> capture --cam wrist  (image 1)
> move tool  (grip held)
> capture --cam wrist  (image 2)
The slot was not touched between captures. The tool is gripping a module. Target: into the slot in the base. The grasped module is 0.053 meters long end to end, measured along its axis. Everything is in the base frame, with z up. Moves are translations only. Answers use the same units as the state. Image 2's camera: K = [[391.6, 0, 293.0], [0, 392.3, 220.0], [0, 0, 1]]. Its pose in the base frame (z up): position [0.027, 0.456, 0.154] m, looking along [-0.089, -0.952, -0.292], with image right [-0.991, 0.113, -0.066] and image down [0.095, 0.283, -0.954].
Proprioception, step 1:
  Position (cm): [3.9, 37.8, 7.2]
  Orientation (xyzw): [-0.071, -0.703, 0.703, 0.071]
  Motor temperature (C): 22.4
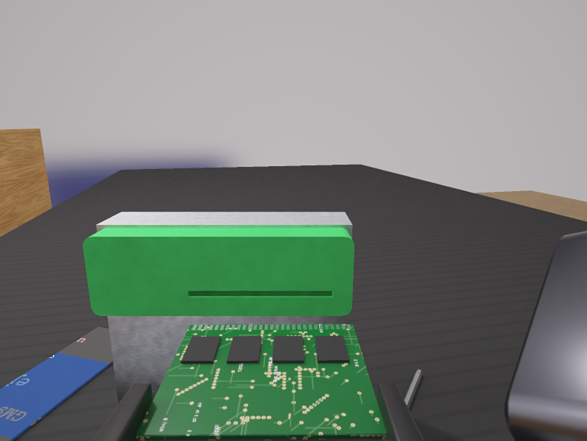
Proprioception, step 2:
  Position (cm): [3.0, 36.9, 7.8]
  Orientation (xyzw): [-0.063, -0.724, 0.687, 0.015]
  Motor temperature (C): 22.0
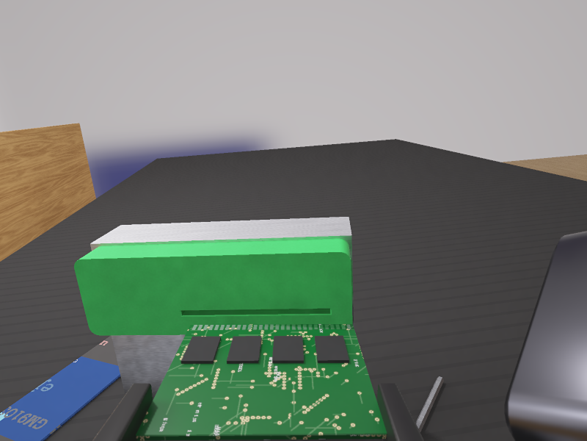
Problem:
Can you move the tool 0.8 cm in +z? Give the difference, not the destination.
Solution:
[0.0, 0.0, 0.8]
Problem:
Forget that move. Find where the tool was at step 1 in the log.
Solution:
[3.9, 37.8, 7.2]
